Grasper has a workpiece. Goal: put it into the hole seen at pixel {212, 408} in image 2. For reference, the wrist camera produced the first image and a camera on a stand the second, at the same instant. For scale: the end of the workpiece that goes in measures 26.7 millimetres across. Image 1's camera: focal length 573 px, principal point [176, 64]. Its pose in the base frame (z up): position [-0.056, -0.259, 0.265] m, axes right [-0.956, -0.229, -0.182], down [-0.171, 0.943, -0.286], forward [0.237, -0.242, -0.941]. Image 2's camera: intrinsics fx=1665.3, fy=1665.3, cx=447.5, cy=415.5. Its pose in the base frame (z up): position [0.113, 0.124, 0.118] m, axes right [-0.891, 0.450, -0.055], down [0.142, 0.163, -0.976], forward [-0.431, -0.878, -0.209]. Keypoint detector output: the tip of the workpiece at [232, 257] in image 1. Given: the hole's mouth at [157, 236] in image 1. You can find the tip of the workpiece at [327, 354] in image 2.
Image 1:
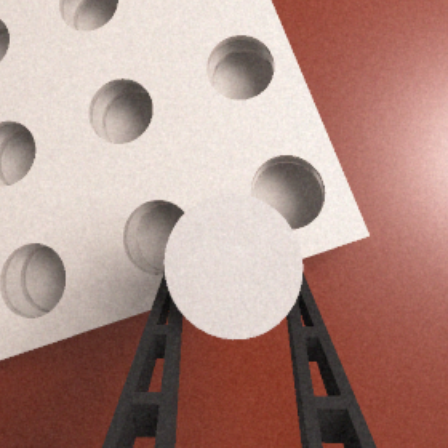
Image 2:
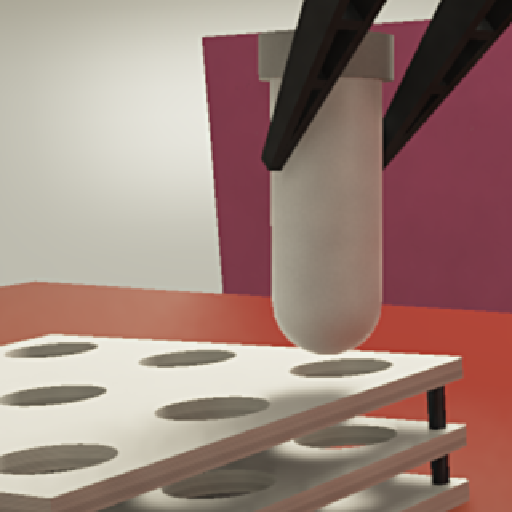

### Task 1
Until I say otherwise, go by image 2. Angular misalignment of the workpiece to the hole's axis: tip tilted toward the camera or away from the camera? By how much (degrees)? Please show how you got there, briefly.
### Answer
If it were straight, the workpiece would be seen about 80° from end-on
It's seen about 84° from end-on
Its rear end leans 84 - 80 = 4° away from the camera, so its tip points toward the camera
Answer: Toward, 4°
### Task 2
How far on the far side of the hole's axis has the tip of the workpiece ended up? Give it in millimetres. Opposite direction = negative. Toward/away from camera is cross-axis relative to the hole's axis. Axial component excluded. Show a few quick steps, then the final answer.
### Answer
Image 2: tip at [327, 354], hole at [212, 408]
Image 1: tip at [232, 257], hole at [157, 236]
Let g be the gap along the axis, d the offset away from image 2's camera, and s the offset to the right in image 2
s ≈ 28.5 mm
In image 2 it looks 10.7 mm out along the axis: 0.98 g + 0.19 d - 0.01 s = 10.7
In image 1 it looks 6.8 mm across the axis (down is positive): -0.84 d + 0.54 s = 6.8
Solving: g = 9.2 mm, d = 10.2 mm
Answer: 10.2
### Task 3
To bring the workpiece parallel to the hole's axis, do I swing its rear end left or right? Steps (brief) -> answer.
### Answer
Tip at [327, 354]
50 mm back along its center line: [326, 147]
If it were straight, that would be at [312, 147]
The difference has a component of 14.1 px right
At about 4.19 px/mm, that's 14.1 / 4.19 = 3.4 mm
Its rear end leans asin(3.4 / 50) = 4° that way, so its tip points left
Answer: Left
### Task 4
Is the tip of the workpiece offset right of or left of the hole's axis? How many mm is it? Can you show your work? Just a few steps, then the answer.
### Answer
Tip at [327, 354], hole at [212, 408]
Gap along the axis ≈ 9.1 mm
Pushed straight in, it lands at [330, 390]
Its miss has a component of 118.7 px right
Scale that way ≈ 4.16 px/mm
Offset = 118.7 / 4.16 = 28.5 mm
Answer: Right, 28.5 mm
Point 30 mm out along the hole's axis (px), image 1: [138, 236]
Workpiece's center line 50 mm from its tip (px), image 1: [232, 260]
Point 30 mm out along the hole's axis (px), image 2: [201, 282]
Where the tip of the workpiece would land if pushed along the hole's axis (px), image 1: [234, 256]
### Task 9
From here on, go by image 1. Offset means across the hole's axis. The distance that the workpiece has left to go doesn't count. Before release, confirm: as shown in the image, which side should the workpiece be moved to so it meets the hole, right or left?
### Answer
Left
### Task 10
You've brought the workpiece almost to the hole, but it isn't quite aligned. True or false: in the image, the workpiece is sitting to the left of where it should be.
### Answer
False
